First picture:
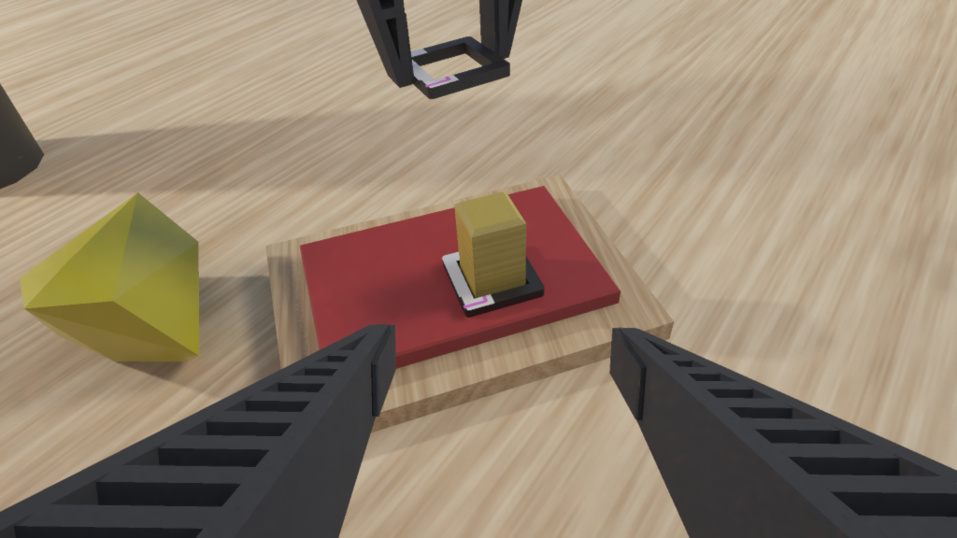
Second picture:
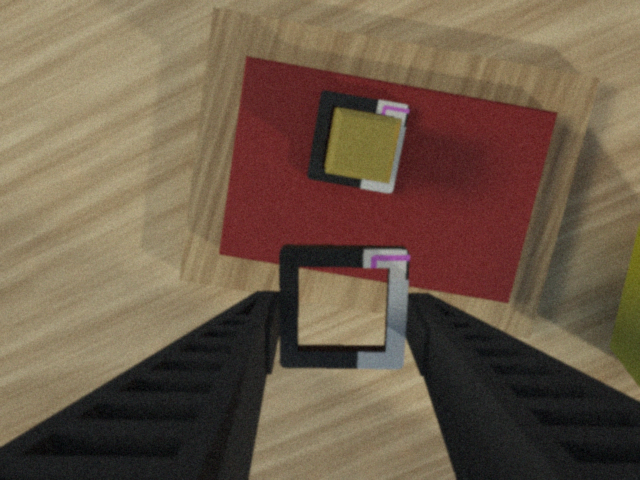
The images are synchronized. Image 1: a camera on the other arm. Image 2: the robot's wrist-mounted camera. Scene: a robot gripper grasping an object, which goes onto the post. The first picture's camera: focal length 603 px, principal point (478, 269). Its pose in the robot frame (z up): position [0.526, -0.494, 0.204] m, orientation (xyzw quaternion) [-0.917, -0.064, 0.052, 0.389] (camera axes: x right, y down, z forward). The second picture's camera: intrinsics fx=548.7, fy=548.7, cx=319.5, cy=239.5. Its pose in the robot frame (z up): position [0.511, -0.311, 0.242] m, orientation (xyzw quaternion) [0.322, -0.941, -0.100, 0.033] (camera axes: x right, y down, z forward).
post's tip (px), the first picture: (489, 209)
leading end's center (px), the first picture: (451, 71)
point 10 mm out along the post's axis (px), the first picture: (488, 188)
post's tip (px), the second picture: (364, 146)
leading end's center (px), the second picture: (342, 304)
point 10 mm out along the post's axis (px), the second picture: (366, 147)
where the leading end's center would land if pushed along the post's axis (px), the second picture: (338, 269)
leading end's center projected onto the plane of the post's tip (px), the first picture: (458, 152)

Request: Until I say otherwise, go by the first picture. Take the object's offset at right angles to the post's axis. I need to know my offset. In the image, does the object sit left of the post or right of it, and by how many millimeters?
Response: Left of it, 11.2 mm

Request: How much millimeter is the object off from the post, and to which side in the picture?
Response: 11.2 mm to the left

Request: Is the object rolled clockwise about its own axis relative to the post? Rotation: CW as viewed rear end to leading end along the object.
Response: no

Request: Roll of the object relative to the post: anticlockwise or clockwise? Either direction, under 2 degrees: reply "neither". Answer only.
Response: anticlockwise

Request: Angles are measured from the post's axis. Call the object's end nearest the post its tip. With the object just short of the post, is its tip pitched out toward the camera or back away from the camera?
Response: Out toward the camera

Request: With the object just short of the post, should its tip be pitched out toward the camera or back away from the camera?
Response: Back away from the camera

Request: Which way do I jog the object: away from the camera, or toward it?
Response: toward

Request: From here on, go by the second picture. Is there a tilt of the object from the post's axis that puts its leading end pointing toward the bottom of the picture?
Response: no

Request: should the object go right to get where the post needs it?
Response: yes

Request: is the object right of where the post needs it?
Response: no
